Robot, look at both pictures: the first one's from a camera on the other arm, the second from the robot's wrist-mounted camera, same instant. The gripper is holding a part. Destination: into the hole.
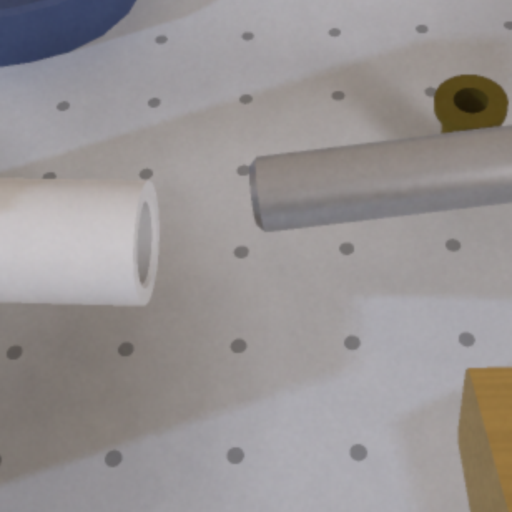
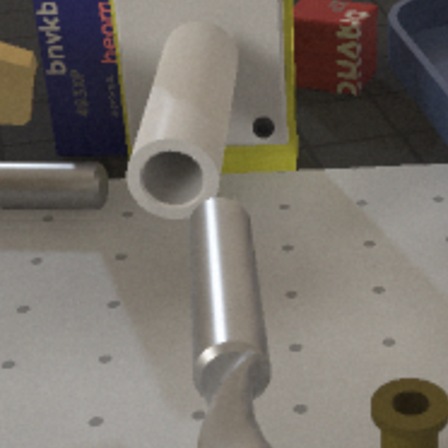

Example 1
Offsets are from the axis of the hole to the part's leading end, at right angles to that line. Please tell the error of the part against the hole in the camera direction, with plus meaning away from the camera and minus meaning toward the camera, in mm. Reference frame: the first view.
+7 mm

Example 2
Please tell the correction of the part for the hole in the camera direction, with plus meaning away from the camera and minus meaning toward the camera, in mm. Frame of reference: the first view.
-7 mm

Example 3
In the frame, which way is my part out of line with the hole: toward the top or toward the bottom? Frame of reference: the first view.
top

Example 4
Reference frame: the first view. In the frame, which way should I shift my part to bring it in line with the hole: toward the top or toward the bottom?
bottom

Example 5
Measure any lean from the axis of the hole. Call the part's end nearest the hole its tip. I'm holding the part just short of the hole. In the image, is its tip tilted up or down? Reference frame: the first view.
Down

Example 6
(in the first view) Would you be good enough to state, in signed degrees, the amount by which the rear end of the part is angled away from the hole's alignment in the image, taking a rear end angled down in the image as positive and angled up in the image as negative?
-8°

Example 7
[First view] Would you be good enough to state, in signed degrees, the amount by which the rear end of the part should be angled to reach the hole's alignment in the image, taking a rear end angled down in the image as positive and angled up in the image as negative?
+8°
